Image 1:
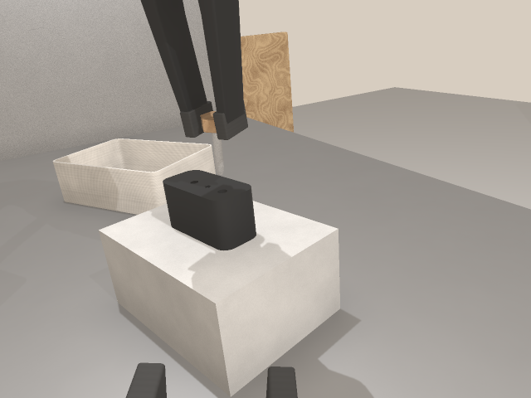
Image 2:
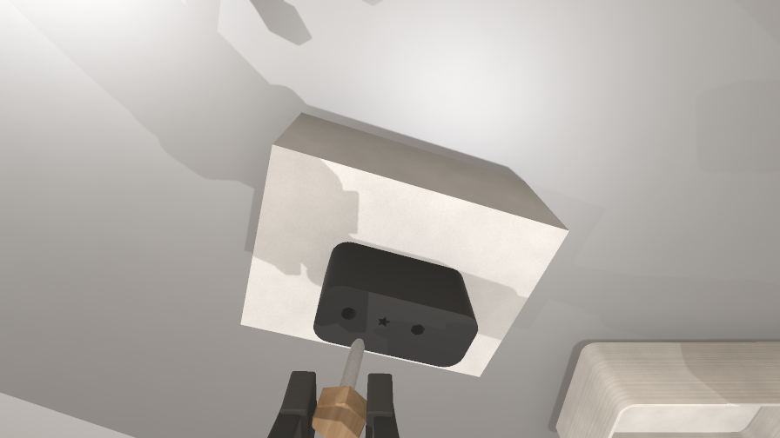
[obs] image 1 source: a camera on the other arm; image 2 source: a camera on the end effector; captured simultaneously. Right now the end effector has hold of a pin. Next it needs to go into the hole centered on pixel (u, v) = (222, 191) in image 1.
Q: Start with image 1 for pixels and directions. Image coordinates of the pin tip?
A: (220, 173)
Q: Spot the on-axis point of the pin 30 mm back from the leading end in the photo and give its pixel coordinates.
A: (216, 131)
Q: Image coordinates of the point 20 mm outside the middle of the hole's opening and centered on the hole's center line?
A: (218, 162)
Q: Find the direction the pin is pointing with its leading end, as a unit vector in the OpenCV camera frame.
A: [0.03, 0.86, 0.52]
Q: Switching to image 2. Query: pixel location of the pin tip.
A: (359, 341)
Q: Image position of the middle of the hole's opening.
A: (348, 313)
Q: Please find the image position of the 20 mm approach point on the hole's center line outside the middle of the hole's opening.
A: (344, 348)
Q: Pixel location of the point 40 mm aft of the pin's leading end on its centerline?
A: (337, 423)
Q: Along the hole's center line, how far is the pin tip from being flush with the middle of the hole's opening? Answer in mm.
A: 9.2 mm
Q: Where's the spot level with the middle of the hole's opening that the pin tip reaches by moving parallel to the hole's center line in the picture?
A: (360, 326)
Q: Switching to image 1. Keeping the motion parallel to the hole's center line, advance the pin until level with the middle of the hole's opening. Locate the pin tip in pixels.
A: (222, 186)
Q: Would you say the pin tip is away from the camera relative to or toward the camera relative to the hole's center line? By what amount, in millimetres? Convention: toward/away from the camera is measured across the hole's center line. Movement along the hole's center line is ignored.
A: Away, 8.7 mm
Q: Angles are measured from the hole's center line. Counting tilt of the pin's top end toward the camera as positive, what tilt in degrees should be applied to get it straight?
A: -9°
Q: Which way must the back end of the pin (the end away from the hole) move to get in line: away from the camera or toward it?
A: Away from the camera
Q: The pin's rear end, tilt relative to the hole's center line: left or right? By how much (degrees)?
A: Right, 2 degrees
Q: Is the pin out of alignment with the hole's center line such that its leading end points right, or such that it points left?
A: Left
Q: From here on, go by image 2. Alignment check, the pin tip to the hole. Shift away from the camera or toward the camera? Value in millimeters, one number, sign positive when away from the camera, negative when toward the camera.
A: -6.6
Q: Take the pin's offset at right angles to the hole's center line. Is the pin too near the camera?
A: No
